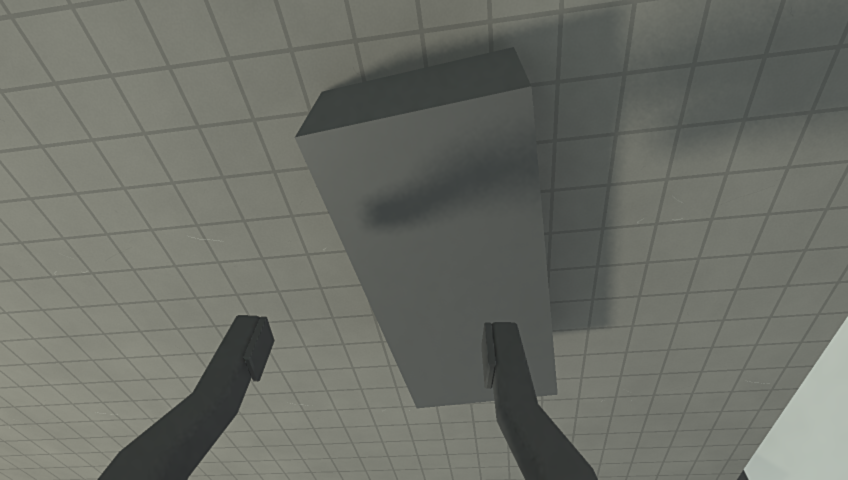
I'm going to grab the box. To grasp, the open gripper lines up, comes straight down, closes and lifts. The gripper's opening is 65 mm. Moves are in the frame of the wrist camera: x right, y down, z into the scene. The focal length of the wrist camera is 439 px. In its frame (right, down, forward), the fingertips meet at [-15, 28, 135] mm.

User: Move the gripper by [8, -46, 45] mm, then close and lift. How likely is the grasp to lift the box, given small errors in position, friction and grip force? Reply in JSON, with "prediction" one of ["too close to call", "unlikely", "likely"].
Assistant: {"prediction": "unlikely"}

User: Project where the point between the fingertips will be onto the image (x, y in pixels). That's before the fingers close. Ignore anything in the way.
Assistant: [408, 195]

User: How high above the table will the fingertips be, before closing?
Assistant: 20 mm

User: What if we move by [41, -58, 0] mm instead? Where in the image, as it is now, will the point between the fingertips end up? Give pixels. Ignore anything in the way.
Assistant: [509, 141]

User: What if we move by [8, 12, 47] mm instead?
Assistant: [408, 335]

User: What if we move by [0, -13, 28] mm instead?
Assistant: [384, 278]

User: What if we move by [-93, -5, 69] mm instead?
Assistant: [191, 288]

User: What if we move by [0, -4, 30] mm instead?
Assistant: [385, 304]

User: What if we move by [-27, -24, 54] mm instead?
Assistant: [328, 248]

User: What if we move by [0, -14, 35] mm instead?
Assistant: [386, 277]
